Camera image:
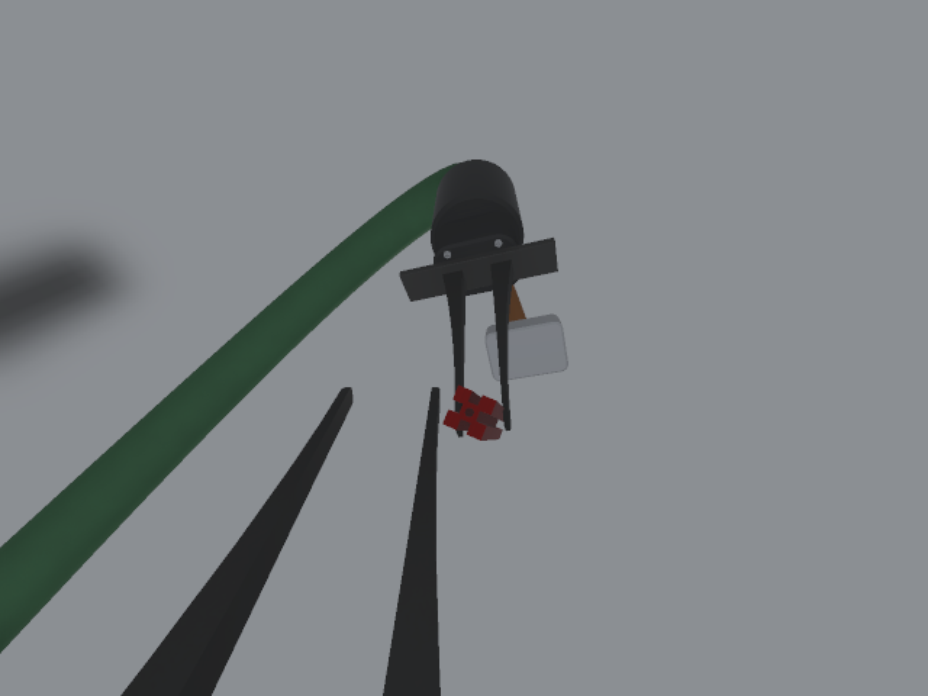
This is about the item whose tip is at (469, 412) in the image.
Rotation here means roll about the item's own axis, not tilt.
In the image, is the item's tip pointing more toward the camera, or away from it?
Toward

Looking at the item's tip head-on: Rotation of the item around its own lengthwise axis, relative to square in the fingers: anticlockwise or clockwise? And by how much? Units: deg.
Clockwise, 30 deg
